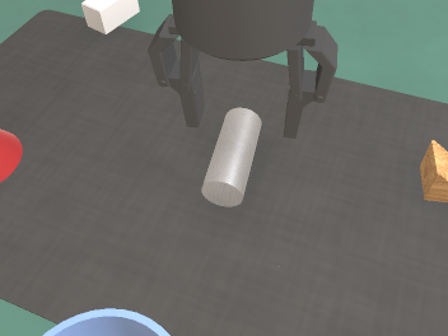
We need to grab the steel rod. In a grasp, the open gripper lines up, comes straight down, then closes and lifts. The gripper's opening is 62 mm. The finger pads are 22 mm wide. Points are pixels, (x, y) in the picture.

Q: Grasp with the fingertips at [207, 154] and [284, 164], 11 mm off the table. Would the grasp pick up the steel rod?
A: Yes
